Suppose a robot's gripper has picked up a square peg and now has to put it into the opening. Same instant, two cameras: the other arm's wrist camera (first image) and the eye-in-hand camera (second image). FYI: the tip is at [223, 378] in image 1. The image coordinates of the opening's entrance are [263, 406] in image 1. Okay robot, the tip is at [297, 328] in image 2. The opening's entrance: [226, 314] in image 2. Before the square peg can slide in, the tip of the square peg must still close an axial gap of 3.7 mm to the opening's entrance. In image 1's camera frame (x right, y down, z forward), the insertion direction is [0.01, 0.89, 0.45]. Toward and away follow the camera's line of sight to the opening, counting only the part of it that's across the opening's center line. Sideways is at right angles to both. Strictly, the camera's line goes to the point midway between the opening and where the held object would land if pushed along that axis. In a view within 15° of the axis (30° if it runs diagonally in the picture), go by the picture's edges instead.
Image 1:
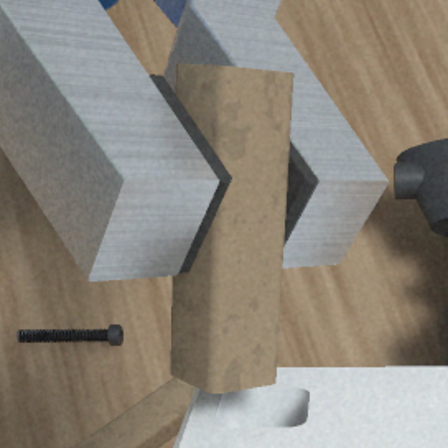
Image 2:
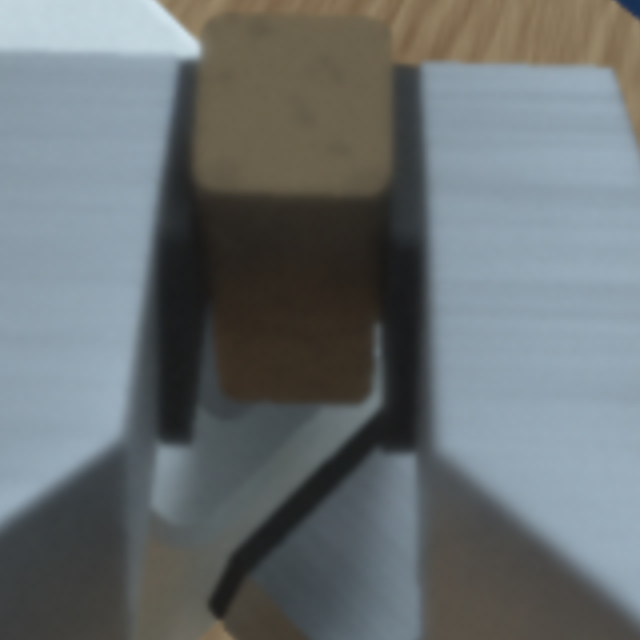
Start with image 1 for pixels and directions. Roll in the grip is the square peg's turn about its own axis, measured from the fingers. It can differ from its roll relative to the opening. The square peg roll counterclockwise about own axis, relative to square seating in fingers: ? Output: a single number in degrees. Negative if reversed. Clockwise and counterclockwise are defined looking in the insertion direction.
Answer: 0.0
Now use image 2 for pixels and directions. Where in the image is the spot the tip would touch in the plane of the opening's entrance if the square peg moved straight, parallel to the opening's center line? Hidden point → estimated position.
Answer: [287, 351]
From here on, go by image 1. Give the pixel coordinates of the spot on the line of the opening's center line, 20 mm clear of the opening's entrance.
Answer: [252, 214]
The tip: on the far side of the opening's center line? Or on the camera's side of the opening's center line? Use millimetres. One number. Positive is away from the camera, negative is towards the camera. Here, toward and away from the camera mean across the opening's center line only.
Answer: -0.5
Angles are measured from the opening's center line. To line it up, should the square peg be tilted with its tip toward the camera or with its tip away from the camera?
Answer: Tilt it 6.9° with its tip away from the camera.
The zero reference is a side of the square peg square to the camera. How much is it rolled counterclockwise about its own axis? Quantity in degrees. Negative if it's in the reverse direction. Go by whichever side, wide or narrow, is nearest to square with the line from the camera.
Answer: 35.5
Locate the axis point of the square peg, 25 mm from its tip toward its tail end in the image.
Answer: [233, 117]
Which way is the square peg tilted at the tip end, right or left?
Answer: Left
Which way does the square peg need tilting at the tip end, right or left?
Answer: Right
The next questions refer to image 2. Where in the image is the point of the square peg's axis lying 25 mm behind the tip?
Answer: [294, 141]
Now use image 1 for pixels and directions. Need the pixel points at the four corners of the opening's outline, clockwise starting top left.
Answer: [224, 388], [310, 387], [306, 427], [211, 427]
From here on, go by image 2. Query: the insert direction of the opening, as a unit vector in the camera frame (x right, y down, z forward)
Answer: [-0.13, 0.52, 0.84]
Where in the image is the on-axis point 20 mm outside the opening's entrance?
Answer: [278, 163]
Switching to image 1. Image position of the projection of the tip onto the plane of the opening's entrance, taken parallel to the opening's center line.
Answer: [225, 411]
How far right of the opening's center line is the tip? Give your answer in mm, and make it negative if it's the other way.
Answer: -3.9
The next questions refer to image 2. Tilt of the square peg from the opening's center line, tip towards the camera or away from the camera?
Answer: Away
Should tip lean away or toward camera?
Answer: toward
